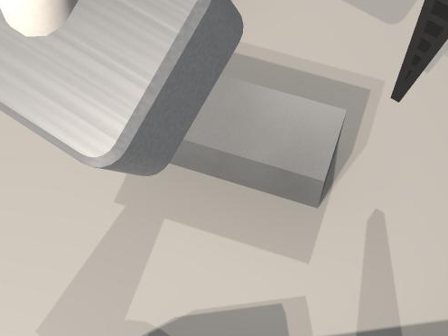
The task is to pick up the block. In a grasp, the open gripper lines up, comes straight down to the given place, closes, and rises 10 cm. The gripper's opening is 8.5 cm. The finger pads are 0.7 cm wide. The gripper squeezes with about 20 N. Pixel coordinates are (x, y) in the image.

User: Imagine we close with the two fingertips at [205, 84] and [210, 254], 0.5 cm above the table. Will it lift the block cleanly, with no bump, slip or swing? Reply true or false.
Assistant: true
